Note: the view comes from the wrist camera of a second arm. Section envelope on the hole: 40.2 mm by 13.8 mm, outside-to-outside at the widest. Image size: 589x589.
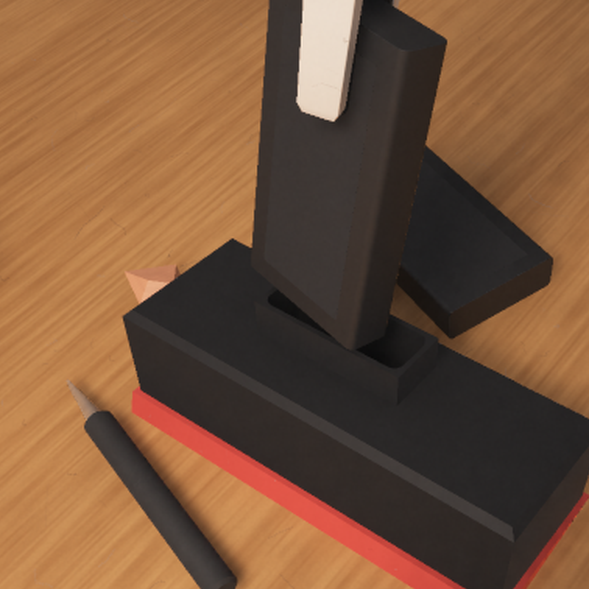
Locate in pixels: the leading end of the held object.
[316, 298]

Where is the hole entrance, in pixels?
[345, 319]

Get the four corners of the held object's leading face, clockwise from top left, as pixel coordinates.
[247, 263], [285, 249], [388, 334], [350, 352]

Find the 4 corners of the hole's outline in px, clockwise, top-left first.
[262, 300], [298, 272], [430, 339], [396, 371]

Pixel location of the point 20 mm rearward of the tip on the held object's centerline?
[326, 226]

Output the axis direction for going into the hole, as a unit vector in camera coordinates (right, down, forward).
[-0.04, 0.64, 0.77]

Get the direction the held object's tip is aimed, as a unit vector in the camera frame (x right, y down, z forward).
[-0.17, 0.67, 0.72]

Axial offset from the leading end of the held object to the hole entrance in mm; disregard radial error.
4.3 mm

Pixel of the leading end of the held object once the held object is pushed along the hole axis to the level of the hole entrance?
[317, 312]

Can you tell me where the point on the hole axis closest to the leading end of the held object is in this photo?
[345, 306]

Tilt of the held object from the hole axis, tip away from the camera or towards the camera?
Towards

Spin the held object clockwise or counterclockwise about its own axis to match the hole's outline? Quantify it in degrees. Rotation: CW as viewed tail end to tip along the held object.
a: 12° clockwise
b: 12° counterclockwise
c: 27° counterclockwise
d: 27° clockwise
b

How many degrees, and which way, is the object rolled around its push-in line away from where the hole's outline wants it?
12° clockwise.

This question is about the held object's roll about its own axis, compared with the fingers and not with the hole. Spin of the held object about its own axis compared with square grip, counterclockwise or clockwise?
Clockwise

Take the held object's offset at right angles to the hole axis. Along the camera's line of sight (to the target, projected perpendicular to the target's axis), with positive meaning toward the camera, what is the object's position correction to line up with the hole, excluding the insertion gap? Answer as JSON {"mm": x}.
{"mm": 2.9}

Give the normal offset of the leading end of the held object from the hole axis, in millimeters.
7.4
